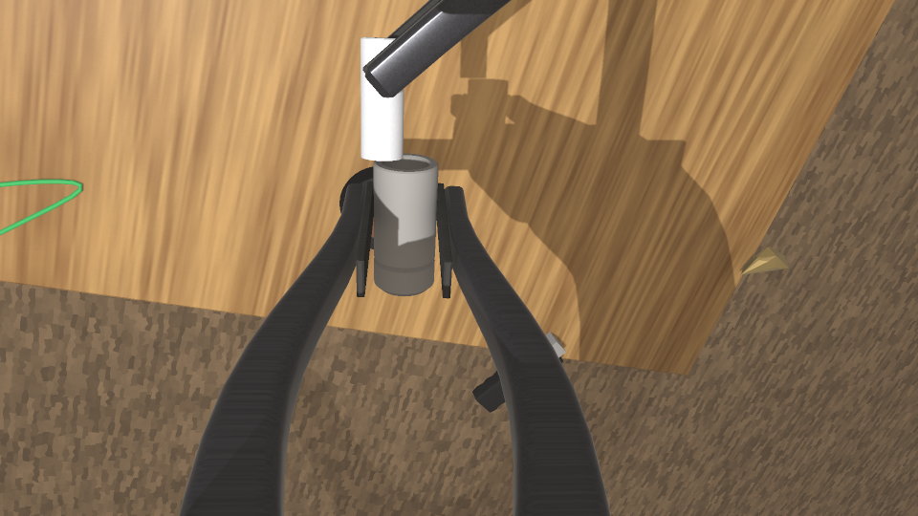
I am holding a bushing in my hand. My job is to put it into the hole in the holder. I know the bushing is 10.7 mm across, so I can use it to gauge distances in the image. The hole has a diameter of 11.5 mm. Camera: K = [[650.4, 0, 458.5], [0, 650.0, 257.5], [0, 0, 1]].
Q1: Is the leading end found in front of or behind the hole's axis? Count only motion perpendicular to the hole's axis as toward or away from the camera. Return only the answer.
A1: Behind
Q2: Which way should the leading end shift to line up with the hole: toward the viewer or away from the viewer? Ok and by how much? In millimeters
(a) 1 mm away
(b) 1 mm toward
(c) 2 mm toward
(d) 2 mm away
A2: c
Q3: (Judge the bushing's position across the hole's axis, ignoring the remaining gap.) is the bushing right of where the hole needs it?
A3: no
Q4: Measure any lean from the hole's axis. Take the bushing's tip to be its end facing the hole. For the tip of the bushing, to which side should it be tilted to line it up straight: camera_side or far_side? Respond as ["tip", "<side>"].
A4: ["tip", "far_side"]
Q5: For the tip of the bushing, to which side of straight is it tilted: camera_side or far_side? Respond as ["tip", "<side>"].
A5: ["tip", "camera_side"]
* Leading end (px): (382, 157)
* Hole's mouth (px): (406, 162)
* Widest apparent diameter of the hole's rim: 45 px
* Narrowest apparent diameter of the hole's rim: 13 px
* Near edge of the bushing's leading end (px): (381, 161)
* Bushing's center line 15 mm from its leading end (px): (382, 96)
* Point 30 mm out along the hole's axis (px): (408, 39)
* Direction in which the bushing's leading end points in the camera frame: [-0.05, 0.94, 0.33]
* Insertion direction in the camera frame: [-0.05, 0.90, 0.43]
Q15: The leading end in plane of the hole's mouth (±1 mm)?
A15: Yes
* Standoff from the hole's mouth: 1 mm
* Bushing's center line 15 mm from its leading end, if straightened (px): (382, 97)
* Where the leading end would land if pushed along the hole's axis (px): (382, 159)
